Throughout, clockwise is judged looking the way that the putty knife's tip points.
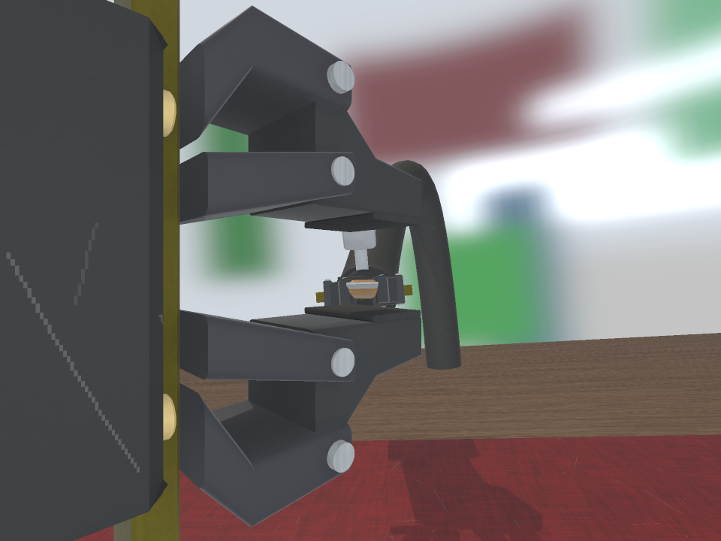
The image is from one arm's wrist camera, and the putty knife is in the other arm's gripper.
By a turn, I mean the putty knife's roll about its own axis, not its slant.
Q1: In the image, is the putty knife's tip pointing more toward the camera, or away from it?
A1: Toward

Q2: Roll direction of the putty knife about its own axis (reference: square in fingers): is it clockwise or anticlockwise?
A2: Anticlockwise
